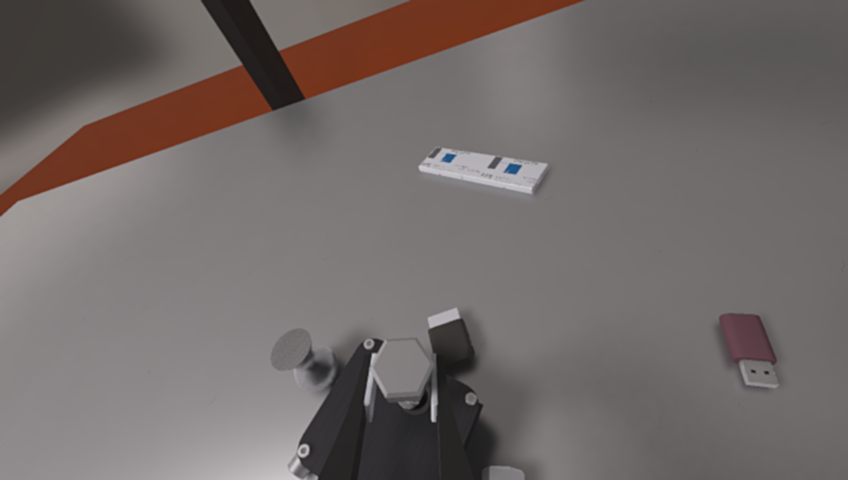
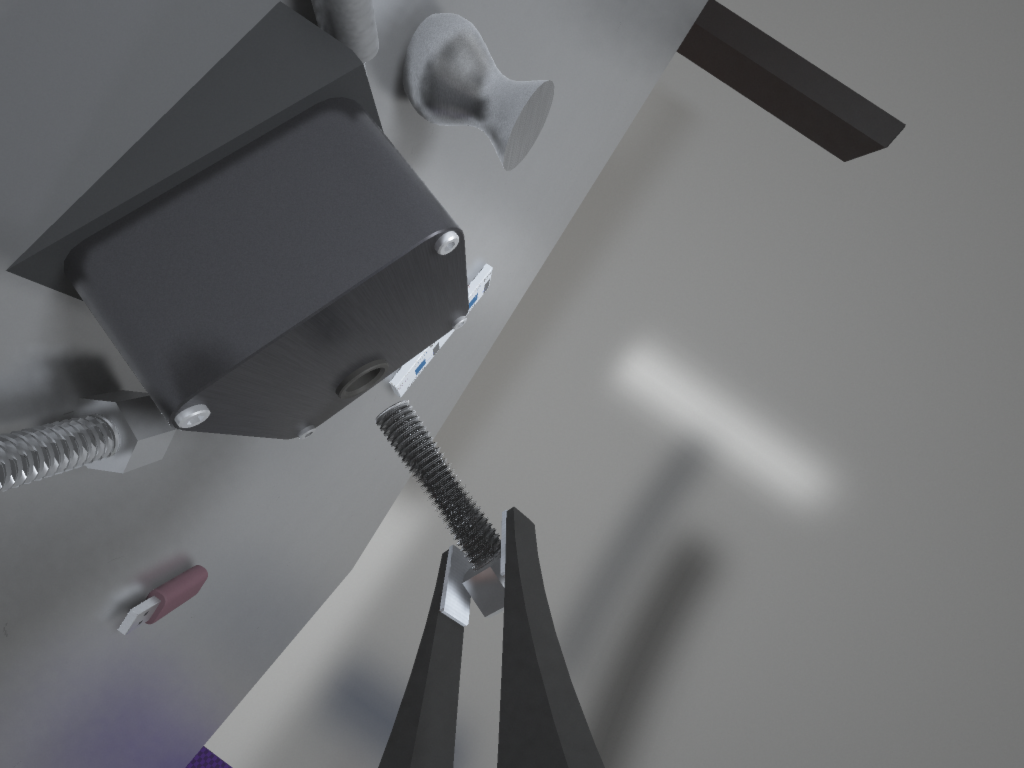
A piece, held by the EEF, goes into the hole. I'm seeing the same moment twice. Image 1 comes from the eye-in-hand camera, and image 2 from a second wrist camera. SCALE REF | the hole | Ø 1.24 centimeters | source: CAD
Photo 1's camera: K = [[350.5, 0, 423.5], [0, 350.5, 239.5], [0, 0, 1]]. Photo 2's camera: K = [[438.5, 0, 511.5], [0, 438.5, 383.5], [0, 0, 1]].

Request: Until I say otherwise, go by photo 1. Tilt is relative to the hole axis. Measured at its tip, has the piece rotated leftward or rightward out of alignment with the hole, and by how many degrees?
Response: Leftward, 2°
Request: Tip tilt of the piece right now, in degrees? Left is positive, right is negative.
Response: +2°
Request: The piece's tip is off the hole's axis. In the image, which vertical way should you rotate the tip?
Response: Down
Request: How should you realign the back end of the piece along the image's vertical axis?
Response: Tilt it up
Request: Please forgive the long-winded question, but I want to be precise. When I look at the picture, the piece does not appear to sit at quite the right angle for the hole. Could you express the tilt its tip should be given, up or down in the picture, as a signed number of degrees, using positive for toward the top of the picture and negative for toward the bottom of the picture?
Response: -2°
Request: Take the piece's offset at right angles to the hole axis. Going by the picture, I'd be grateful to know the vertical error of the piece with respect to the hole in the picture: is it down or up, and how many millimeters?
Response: Down, 2.2 mm
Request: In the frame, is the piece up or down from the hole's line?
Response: It's down from the line in the frame.
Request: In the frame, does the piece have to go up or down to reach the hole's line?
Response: It has to go up in the frame.
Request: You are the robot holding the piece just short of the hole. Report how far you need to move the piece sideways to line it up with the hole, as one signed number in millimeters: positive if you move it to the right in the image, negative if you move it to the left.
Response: +2.8 mm
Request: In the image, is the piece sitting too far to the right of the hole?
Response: No
